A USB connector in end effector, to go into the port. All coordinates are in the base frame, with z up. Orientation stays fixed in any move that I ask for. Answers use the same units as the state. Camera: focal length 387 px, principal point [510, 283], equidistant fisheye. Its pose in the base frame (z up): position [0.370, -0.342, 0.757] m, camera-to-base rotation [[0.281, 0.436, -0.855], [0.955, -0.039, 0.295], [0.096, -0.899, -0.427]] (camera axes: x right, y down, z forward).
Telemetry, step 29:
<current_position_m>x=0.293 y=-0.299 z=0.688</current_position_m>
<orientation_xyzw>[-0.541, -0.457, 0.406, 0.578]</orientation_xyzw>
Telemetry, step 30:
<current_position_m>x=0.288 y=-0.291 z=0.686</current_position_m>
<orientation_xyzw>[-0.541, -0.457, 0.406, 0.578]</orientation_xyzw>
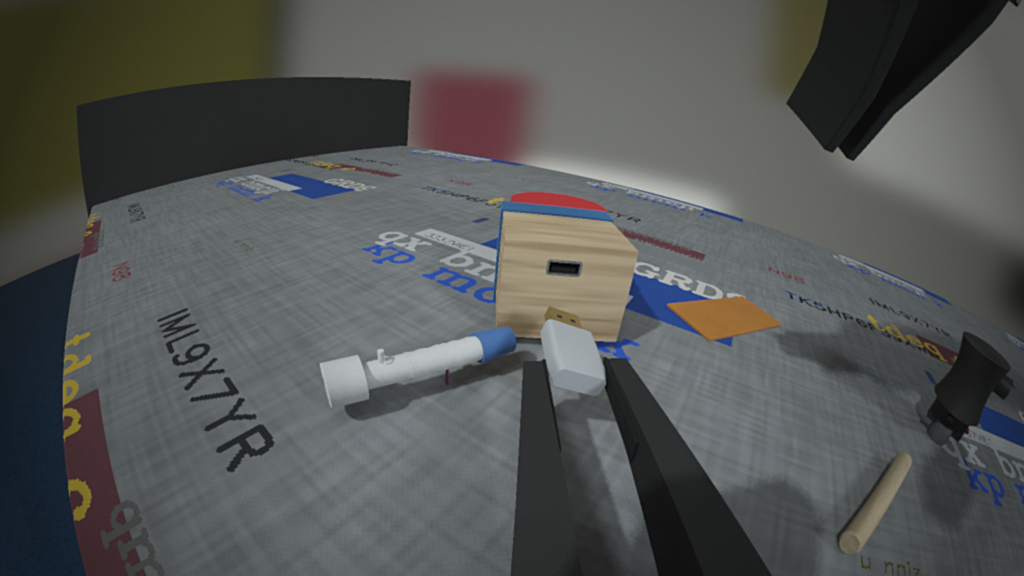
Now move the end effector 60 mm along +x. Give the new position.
x=0.348 y=-0.291 z=0.686
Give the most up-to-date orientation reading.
[-0.541, -0.457, 0.406, 0.578]
